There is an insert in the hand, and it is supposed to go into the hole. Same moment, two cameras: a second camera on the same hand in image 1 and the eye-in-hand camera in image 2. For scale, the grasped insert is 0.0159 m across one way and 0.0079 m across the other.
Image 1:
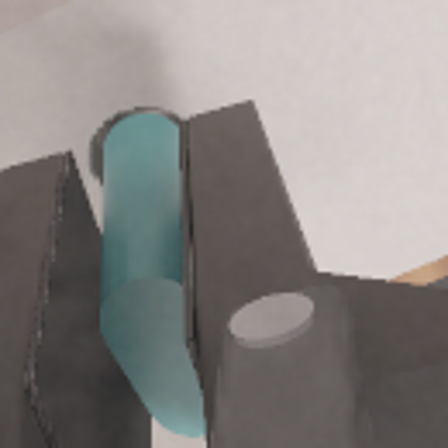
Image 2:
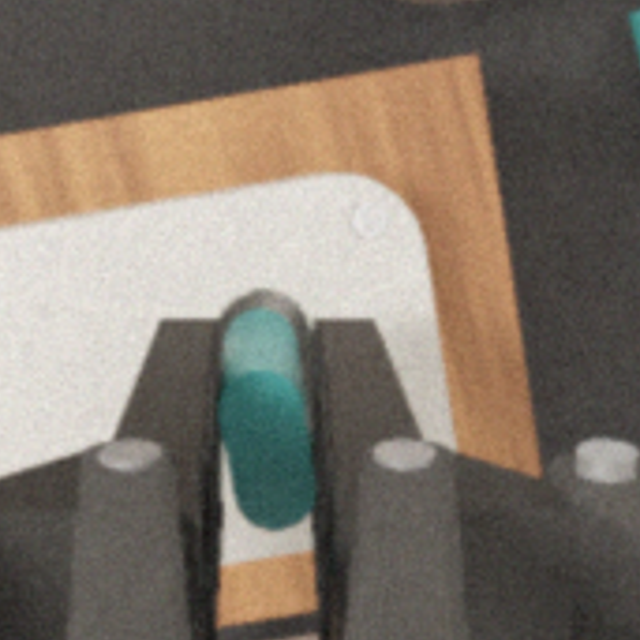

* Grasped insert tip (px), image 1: [165, 185]
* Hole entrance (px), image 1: [163, 189]
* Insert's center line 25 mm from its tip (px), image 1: [173, 333]
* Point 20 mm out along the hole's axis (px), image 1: [174, 316]
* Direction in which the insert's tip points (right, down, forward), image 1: [-0.06, -0.51, 0.86]
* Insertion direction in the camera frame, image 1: [-0.08, -0.56, 0.82]
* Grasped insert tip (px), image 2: [266, 378]
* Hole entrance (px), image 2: [269, 370]
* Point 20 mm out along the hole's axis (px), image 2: [270, 404]
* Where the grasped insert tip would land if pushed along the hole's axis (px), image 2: [266, 377]
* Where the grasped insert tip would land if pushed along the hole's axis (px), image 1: [164, 181]

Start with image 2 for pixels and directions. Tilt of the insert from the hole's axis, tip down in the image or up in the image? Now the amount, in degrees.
Up, 4 degrees

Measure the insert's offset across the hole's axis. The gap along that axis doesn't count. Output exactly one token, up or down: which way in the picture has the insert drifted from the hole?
down

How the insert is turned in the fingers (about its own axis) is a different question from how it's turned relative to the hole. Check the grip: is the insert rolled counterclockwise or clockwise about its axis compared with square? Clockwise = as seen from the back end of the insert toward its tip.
Counterclockwise

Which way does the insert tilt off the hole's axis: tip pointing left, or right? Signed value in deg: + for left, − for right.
0

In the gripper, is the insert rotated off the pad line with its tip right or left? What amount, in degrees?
0 degrees
